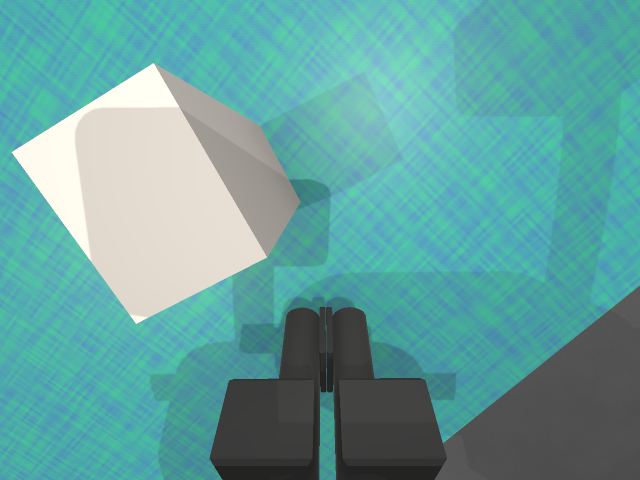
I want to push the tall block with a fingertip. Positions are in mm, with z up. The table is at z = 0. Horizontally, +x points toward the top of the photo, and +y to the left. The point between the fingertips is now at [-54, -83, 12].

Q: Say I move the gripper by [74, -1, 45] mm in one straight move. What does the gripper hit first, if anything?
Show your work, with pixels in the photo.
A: Path of the gripper's tip: [326, 328] to [337, 63]
Height above the table: 12 mm to 57 mm
After 39 mm, a finger hits the tall block at [183, 293].
Answer: The tall block

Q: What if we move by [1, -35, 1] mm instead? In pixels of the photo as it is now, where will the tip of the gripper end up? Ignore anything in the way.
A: [422, 326]

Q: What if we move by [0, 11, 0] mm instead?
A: [296, 328]

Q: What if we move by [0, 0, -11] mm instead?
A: [325, 314]
